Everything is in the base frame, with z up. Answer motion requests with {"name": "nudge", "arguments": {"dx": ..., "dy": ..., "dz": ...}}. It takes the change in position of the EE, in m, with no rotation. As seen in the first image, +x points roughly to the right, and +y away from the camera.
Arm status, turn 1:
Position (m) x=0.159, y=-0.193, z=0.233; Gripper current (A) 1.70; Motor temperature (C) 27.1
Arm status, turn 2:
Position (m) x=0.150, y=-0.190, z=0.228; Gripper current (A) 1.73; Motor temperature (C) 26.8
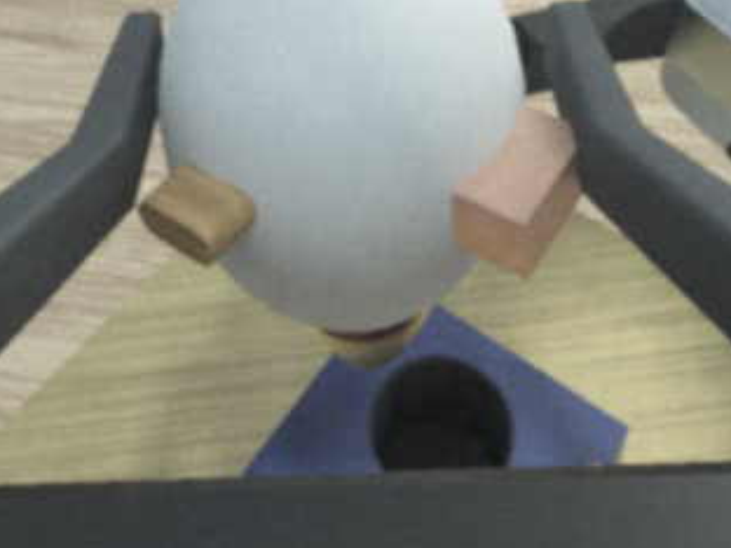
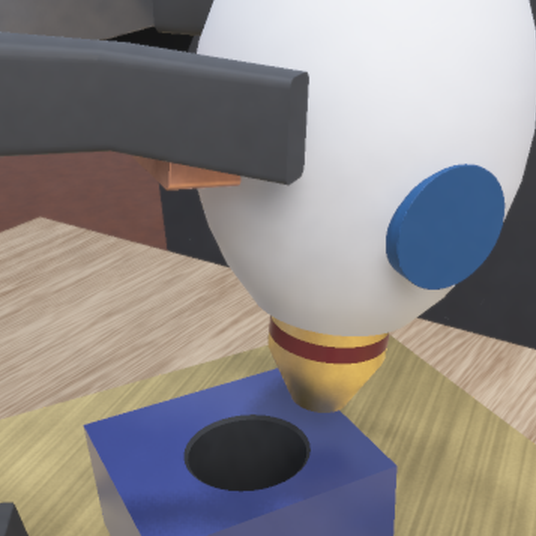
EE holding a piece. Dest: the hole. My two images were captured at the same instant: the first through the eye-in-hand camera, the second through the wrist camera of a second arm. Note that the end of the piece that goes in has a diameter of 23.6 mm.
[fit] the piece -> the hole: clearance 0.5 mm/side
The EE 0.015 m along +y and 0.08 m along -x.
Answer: {"name": "nudge", "arguments": {"dx": -0.080, "dy": 0.015, "dz": 0.000}}

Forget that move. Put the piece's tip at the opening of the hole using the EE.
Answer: {"name": "nudge", "arguments": {"dx": 0.012, "dy": -0.011, "dz": -0.009}}

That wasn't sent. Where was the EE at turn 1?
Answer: x=0.159, y=-0.193, z=0.233
